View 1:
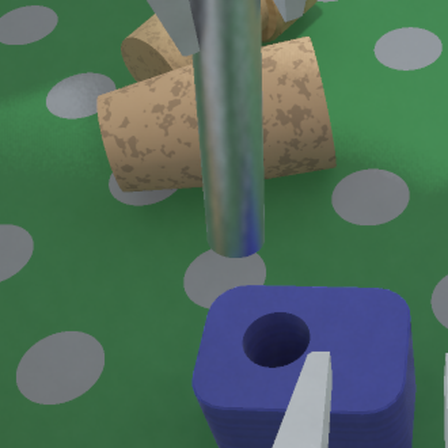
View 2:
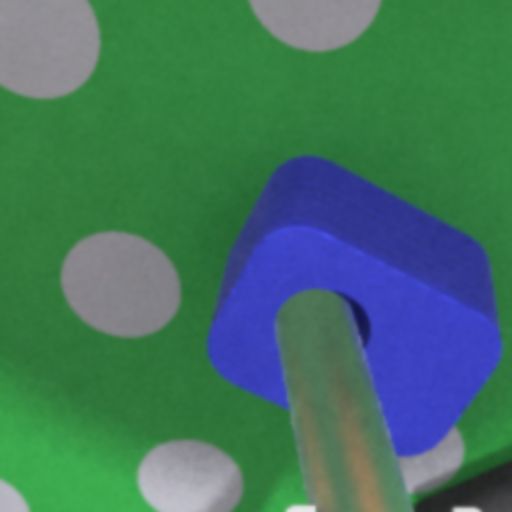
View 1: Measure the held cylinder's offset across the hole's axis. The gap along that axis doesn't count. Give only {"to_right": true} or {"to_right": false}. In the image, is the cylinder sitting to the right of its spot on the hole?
{"to_right": false}
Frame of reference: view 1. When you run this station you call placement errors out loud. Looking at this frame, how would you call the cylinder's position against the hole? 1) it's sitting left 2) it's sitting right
1
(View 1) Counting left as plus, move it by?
-1.6 mm
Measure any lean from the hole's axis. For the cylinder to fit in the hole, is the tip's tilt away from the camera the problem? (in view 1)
No
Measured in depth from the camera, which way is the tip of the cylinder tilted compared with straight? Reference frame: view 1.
Toward the camera
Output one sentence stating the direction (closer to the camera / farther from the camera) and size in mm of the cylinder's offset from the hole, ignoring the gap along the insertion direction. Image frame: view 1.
The cylinder is 8.7 mm farther from the camera.
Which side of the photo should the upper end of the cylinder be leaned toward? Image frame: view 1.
The left.
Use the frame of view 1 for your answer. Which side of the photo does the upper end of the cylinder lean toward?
The right.
